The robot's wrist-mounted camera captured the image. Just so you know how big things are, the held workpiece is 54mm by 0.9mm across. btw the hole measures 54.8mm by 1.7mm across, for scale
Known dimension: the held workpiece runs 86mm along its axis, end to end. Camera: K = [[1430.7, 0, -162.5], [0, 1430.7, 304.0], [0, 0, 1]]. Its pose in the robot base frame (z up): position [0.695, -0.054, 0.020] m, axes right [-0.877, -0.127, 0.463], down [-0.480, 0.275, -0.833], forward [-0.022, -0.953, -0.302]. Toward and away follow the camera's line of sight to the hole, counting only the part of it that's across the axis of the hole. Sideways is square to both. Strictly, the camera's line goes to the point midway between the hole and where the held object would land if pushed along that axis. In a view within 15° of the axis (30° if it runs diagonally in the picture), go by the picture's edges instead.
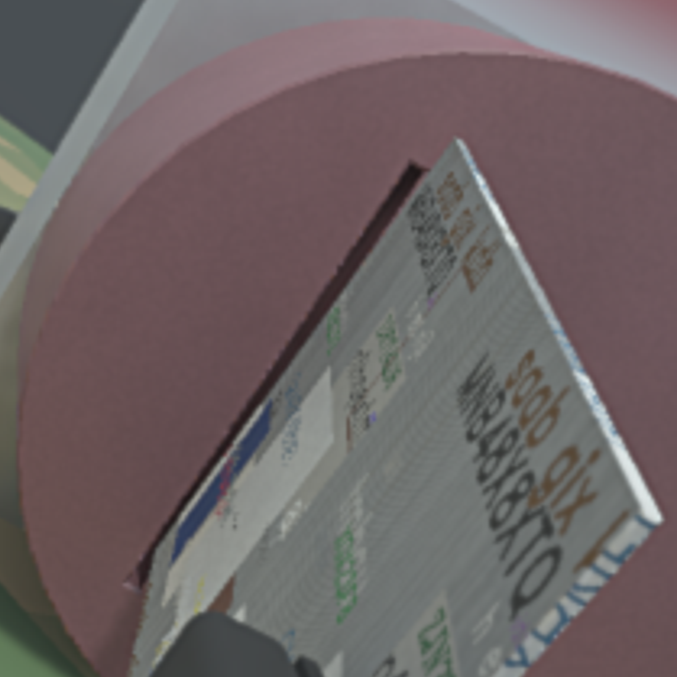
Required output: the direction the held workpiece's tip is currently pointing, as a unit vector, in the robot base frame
[-0.15, -0.98, 0.10]
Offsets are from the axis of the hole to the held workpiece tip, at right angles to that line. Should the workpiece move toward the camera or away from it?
away
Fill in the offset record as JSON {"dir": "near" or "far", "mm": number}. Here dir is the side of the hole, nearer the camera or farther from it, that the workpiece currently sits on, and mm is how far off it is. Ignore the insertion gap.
{"dir": "near", "mm": 2.8}
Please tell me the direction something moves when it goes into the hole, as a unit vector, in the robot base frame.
[0.00, -1.00, 0.00]
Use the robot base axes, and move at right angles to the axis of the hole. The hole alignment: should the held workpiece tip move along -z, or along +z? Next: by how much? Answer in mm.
-z, 4.9 mm
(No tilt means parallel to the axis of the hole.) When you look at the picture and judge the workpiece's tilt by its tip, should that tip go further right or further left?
The tip should go further left.
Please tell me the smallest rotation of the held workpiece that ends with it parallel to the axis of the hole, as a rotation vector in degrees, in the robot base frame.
[6, 0, 8]
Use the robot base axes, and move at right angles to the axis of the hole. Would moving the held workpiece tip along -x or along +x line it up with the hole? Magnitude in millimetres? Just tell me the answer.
-x, 0.2 mm
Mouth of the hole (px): [268, 389]
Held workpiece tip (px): [298, 360]
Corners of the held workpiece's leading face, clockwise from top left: [445, 149], [454, 153], [169, 544], [162, 540]
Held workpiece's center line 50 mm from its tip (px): [292, 584]
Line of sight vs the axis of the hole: 21 degrees
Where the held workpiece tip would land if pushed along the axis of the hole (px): [292, 350]
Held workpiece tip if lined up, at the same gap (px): [273, 400]
